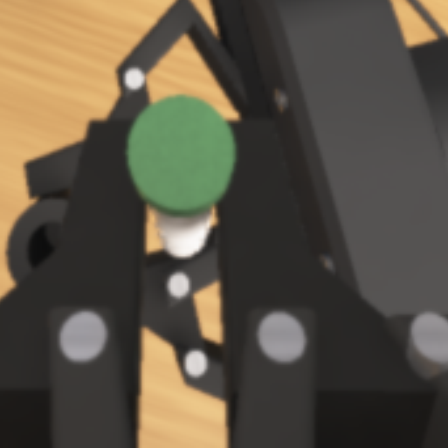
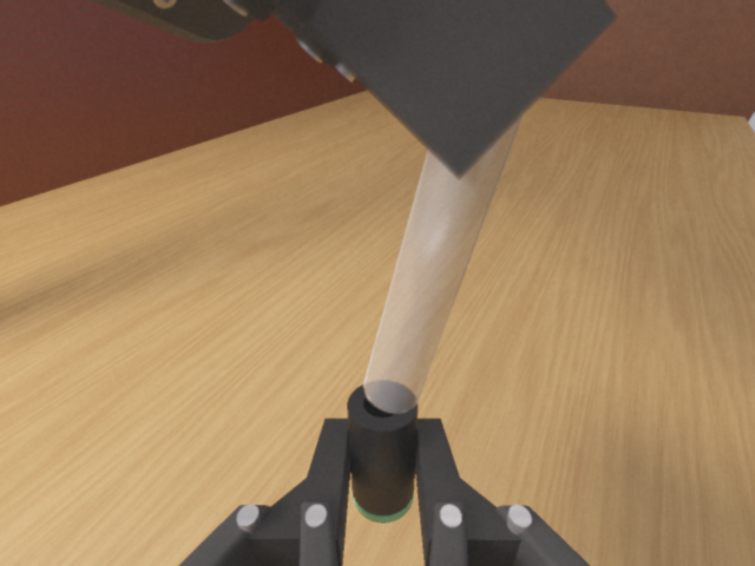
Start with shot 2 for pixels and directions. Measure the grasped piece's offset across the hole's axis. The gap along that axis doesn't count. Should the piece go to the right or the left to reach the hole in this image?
The left
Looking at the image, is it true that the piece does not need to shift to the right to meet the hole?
Yes
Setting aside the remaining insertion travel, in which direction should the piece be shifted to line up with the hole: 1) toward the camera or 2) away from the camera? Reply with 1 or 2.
2
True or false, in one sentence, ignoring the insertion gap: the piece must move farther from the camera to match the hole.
True, it must move farther from the camera.
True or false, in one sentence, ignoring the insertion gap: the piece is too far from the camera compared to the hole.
False, it is not too far from the camera.
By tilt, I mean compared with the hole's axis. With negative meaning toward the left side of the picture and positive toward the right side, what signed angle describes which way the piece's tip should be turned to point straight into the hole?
+14°
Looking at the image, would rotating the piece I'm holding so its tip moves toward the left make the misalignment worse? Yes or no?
Yes
